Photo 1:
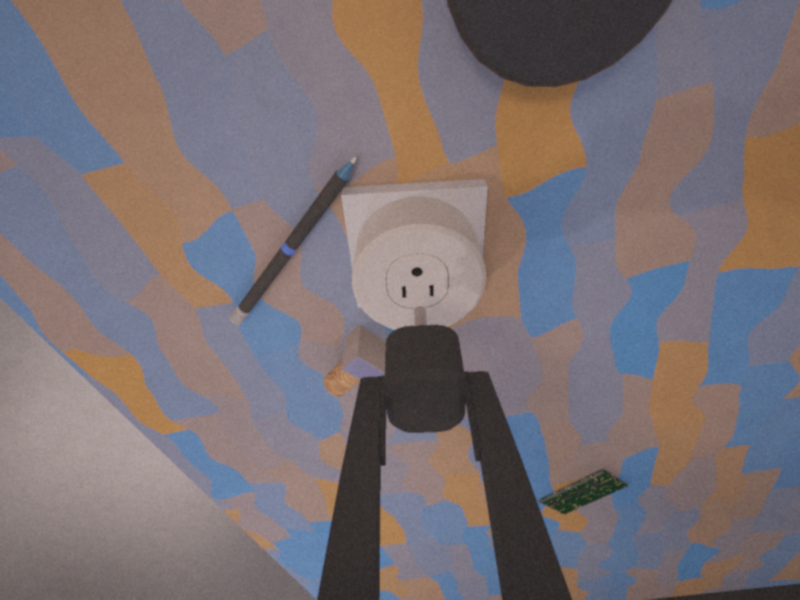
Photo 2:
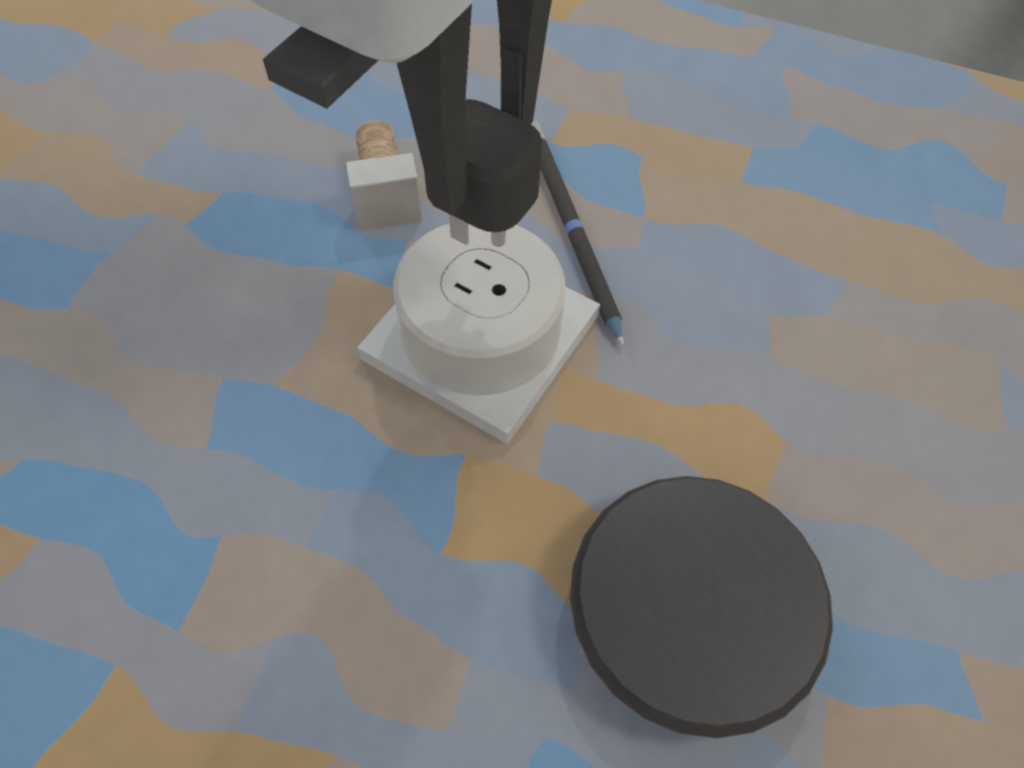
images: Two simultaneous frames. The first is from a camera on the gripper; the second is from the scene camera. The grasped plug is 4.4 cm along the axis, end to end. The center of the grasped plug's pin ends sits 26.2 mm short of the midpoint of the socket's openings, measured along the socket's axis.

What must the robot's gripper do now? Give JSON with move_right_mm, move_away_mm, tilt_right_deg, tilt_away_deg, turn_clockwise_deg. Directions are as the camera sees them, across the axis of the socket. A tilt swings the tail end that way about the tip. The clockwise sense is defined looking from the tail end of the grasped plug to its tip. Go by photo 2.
{"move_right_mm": 0.2, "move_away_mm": -0.1, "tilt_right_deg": 0, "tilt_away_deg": 0, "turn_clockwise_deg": 0}
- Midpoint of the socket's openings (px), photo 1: (417, 282)
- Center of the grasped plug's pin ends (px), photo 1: (420, 320)
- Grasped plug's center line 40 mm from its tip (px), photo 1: (425, 398)
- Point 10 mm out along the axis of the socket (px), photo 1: (418, 296)
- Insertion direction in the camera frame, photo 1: [-0.01, -0.62, 0.78]
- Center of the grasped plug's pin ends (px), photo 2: (483, 234)
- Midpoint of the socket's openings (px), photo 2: (485, 282)
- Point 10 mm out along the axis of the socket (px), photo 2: (484, 265)
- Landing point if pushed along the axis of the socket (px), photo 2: (484, 282)
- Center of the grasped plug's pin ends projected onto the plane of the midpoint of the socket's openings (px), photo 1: (417, 283)
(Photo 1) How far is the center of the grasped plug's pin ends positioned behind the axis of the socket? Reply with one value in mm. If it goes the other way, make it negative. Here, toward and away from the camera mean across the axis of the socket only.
0.3
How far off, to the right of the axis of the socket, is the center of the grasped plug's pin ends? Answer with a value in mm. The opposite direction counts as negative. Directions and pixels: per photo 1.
0.0
